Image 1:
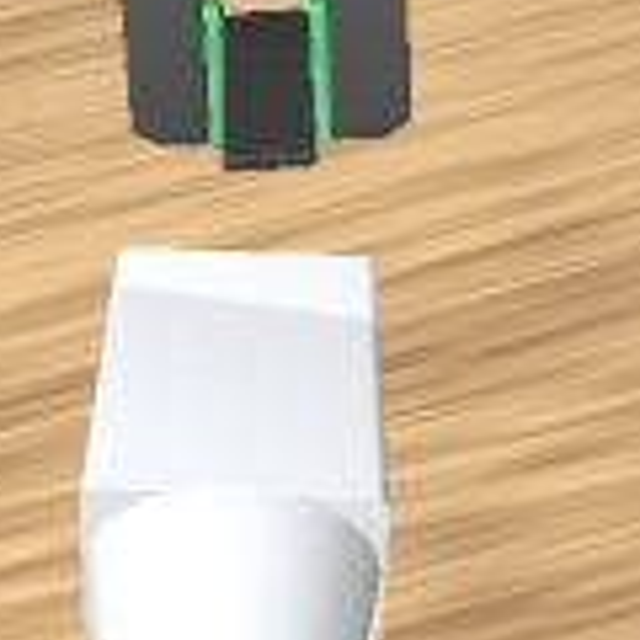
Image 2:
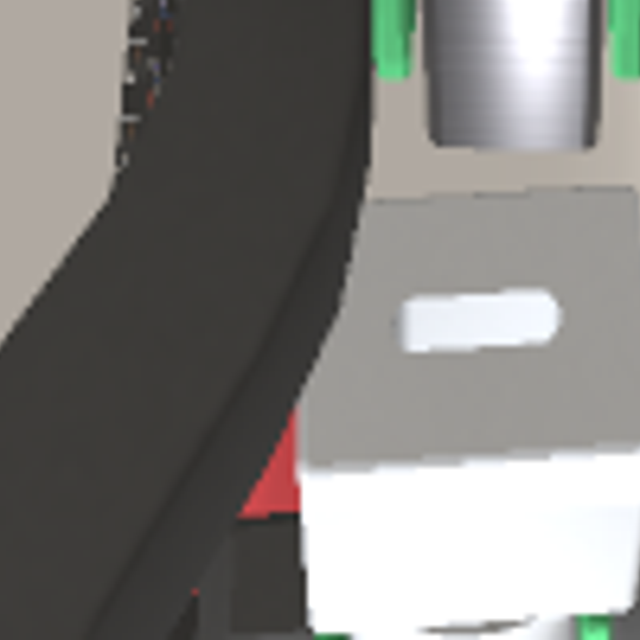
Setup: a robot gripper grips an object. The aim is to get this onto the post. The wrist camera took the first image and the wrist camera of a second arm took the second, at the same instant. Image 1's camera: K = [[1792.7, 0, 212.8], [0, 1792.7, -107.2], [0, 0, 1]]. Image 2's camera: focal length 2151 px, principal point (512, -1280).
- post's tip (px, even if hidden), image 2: (513, 134)
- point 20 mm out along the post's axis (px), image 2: (514, 307)
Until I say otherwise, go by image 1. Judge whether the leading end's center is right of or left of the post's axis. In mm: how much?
2.1 mm left
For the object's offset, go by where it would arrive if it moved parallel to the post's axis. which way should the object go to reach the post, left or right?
right
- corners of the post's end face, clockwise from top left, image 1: (225, 162), (312, 157), (312, 165), (226, 170)
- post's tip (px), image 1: (269, 164)
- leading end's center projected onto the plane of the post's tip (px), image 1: (244, 160)
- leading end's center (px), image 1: (244, 316)
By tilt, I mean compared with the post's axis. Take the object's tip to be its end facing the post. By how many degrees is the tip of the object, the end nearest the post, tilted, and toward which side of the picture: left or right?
2° to the right
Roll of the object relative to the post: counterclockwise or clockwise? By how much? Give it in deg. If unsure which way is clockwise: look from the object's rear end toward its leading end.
5° clockwise
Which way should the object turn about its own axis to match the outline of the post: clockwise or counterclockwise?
counterclockwise
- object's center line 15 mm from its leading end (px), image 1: (237, 462)
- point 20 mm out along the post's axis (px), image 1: (272, 318)
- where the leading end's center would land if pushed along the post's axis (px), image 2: (470, 145)
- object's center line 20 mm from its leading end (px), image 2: (470, 463)
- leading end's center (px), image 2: (476, 320)
